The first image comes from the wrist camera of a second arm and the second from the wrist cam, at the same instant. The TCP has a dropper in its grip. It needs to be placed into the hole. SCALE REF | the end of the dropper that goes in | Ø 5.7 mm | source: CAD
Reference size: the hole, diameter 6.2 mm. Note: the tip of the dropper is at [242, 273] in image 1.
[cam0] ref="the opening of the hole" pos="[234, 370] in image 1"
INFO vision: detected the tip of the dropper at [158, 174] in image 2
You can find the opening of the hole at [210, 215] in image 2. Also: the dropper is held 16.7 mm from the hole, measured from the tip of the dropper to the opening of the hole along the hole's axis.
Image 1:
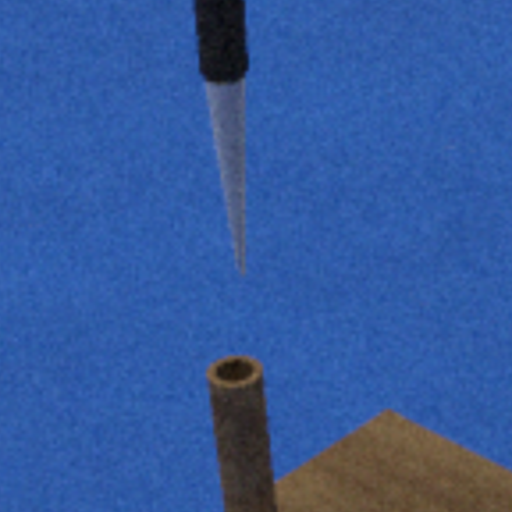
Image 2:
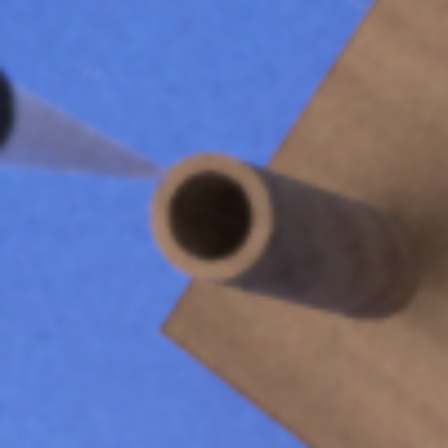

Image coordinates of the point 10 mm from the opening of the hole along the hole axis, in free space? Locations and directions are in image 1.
[228, 315]
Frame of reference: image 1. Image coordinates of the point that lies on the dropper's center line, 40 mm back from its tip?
[220, 13]
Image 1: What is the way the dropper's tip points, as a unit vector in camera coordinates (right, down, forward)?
[0.01, 0.83, 0.55]
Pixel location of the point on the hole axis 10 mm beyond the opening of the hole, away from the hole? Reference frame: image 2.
[159, 200]
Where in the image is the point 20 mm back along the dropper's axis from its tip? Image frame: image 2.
[40, 135]
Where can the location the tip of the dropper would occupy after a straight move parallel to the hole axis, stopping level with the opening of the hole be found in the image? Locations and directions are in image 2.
[244, 201]
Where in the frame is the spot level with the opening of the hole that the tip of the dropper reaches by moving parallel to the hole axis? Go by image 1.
[251, 368]
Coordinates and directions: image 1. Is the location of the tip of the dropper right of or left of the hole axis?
Right
